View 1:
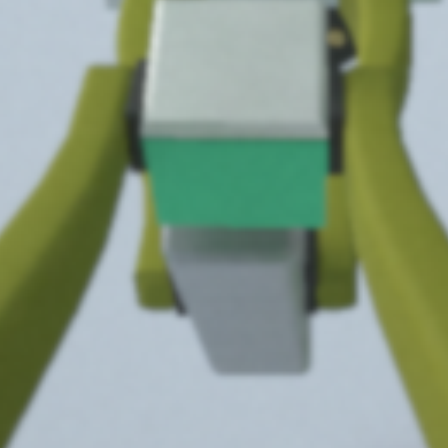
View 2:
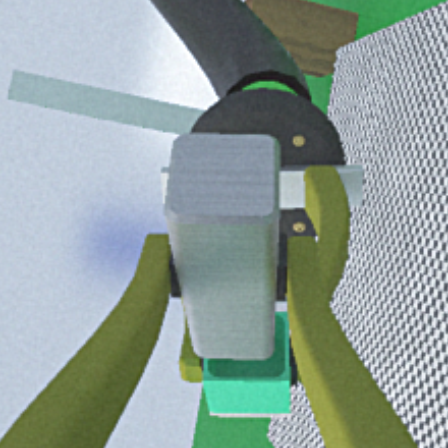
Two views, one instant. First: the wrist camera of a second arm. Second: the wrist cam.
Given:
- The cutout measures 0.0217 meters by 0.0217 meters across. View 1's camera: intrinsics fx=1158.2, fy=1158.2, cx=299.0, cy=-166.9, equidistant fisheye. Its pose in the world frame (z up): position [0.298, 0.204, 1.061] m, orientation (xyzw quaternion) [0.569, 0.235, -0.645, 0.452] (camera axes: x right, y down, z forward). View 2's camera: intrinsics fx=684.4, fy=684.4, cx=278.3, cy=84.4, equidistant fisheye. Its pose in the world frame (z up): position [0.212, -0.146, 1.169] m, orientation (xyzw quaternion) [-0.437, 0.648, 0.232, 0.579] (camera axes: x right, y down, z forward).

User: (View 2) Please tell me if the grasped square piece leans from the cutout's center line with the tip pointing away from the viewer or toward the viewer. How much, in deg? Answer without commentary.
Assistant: away, 10°

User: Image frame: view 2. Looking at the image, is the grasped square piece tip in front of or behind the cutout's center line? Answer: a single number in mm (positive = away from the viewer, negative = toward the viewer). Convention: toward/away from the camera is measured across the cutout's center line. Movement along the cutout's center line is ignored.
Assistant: -0.2

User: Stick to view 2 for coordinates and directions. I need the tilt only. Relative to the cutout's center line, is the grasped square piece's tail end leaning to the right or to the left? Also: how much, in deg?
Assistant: right, 1°

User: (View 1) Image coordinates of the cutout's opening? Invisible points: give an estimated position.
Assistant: [243, 159]

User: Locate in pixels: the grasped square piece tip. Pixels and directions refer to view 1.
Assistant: [229, 199]

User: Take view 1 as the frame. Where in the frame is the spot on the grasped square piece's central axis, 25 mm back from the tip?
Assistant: [242, 255]

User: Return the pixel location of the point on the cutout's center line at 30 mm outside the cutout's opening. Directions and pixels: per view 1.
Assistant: [250, 259]

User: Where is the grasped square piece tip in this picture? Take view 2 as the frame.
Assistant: [234, 324]

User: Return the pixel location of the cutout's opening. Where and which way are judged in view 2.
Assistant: [247, 345]

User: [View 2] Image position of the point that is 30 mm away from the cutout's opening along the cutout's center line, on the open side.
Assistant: [240, 283]

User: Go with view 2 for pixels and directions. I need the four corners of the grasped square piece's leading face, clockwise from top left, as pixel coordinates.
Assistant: [202, 292], [269, 294], [269, 357], [197, 355]

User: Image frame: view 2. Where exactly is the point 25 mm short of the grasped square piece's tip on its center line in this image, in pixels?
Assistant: [231, 283]

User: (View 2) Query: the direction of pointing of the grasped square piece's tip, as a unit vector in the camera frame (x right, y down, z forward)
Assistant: [-0.02, 0.69, 0.72]

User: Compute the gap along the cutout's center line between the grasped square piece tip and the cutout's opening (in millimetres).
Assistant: 11.8 mm

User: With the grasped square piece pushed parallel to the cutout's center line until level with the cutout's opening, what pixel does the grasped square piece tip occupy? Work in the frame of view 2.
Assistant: [237, 346]

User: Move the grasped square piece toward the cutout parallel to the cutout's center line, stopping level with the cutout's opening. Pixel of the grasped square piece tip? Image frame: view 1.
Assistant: [225, 156]

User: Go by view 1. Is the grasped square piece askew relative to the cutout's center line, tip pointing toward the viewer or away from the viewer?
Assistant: toward

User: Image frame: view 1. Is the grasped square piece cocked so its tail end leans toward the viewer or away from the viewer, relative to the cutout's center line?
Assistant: away

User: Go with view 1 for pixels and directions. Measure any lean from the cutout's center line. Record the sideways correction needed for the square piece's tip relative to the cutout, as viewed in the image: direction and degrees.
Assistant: Right, 3°

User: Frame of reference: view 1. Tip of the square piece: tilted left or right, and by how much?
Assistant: Left by 3°
